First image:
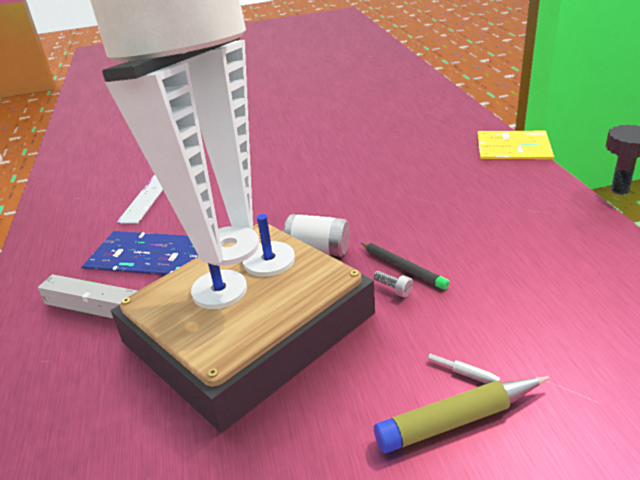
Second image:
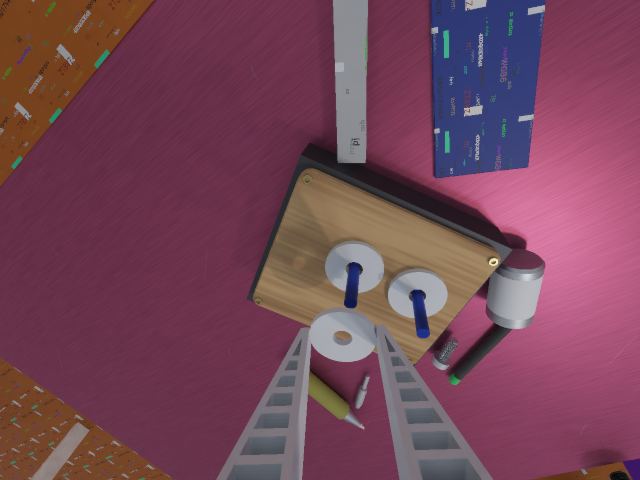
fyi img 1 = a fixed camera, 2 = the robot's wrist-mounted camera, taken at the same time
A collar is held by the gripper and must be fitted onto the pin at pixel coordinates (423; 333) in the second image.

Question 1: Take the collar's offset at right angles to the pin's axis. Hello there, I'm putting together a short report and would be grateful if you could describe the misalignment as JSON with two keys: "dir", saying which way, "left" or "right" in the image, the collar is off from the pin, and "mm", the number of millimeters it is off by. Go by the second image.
{"dir": "left", "mm": 44.7}

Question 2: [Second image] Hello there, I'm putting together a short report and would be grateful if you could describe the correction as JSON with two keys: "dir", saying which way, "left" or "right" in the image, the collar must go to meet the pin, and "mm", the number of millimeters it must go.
{"dir": "right", "mm": 44.7}

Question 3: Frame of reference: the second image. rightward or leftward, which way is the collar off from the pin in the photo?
leftward
